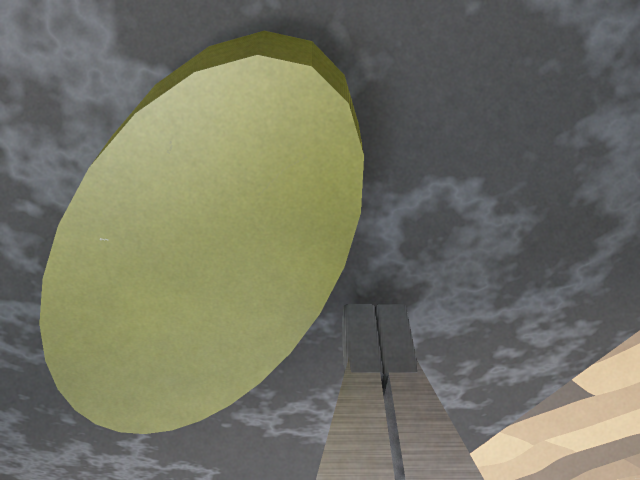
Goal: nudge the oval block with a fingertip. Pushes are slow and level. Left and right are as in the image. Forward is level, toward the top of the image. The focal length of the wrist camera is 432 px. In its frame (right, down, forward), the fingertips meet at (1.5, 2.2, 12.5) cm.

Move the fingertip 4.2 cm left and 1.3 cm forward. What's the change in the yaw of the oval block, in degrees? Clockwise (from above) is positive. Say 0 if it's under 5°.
-15

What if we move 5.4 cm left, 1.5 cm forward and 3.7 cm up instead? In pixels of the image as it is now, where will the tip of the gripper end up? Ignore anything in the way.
(127, 420)
